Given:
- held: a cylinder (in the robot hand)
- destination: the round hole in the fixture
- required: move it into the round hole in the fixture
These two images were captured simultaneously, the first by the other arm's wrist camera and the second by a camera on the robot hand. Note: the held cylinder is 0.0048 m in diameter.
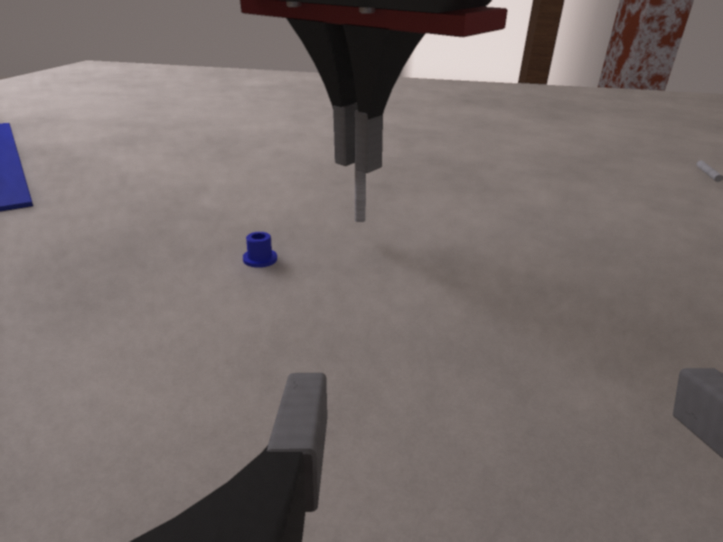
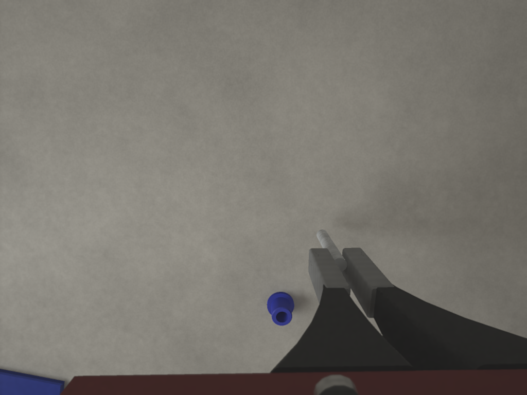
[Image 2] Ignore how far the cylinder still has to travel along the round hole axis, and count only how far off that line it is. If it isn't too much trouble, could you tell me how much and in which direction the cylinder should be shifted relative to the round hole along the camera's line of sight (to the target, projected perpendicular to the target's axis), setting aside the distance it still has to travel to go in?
34.0 mm away from the camera

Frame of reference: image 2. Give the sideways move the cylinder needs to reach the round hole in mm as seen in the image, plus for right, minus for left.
-28.8 mm

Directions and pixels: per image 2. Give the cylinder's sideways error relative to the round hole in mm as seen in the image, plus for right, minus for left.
+28.8 mm

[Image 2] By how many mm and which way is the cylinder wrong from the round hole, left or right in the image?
28.8 mm right

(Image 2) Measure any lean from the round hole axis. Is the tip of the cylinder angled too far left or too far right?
Too far right
